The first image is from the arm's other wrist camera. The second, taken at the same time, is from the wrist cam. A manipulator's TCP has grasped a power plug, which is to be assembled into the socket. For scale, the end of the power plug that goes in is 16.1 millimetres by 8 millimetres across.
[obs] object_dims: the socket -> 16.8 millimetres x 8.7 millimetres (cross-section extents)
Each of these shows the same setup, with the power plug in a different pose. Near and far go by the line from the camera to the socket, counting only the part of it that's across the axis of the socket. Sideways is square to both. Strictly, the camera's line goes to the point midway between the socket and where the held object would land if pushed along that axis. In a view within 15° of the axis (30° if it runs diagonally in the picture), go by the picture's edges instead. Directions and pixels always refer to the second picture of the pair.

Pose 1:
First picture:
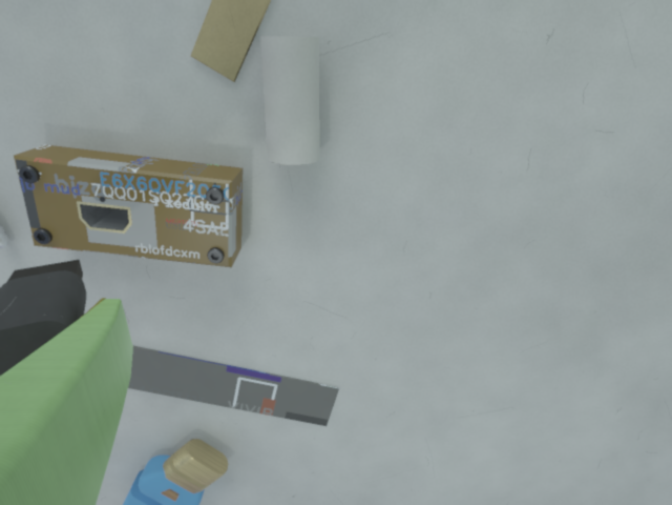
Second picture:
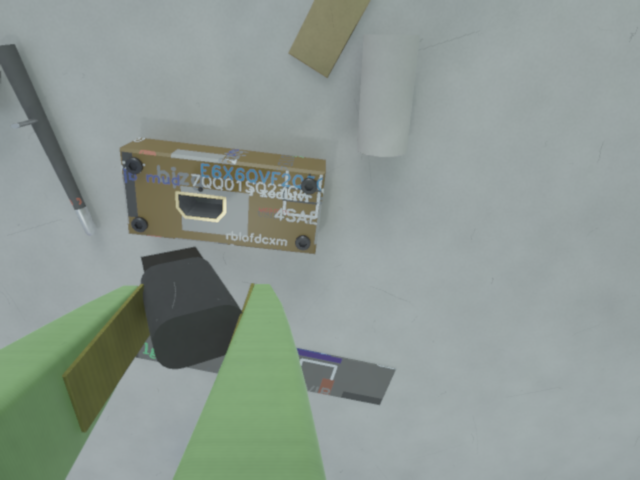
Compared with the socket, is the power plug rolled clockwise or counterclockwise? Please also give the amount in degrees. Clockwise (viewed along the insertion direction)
8° counterclockwise
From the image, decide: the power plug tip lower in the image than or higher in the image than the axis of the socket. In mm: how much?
6 mm lower
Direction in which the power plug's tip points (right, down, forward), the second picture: [-0.45, -0.27, 0.85]

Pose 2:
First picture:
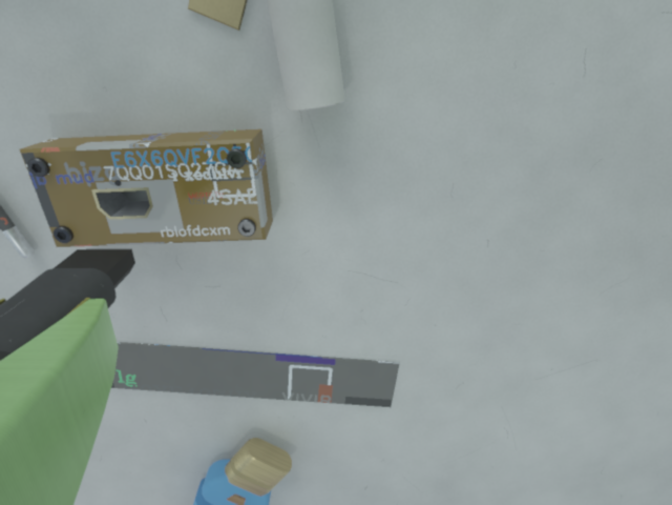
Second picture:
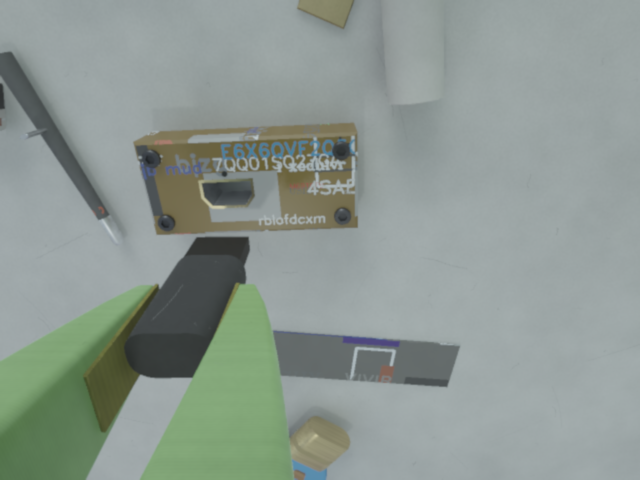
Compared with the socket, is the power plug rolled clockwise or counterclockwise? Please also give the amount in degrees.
2° clockwise
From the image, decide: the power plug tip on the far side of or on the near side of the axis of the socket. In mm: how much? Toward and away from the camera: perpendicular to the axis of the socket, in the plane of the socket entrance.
8 mm to the far side
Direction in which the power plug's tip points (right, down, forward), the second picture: [0.01, -0.45, 0.89]

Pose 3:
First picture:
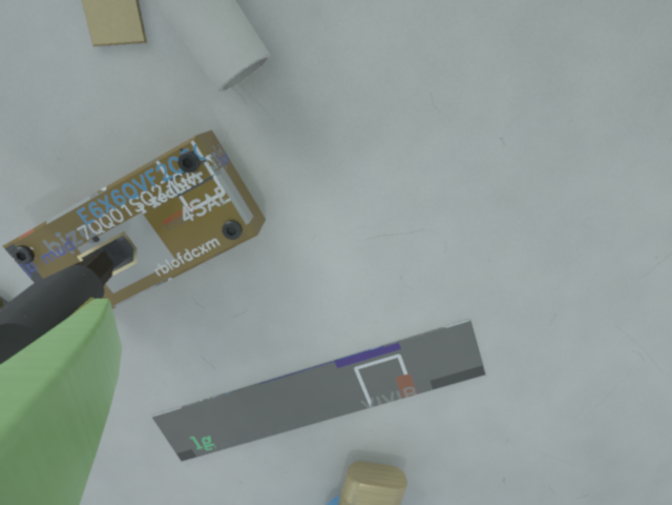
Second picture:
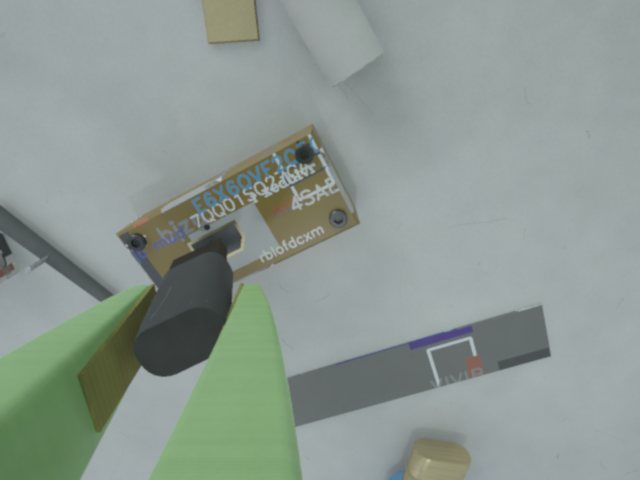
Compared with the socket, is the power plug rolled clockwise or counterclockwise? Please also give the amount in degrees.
4° clockwise
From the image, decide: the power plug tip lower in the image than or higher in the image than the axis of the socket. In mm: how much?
2 mm lower
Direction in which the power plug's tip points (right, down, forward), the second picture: [-0.18, -0.31, 0.93]
